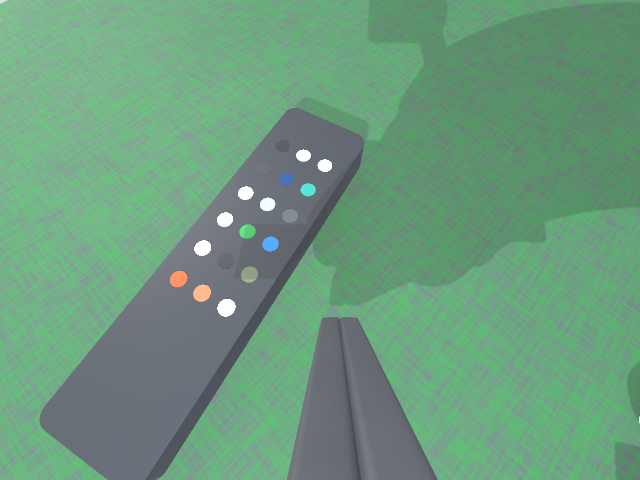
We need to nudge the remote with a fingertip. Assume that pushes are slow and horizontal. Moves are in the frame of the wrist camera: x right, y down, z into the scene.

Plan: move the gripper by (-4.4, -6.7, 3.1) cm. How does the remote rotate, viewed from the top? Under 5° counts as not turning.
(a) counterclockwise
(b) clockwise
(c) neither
a

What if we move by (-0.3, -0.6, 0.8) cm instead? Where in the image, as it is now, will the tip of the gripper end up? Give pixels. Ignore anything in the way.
(331, 305)

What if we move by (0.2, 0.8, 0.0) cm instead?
(344, 342)

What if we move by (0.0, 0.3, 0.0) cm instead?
(339, 332)

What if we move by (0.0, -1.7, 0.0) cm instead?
(338, 282)
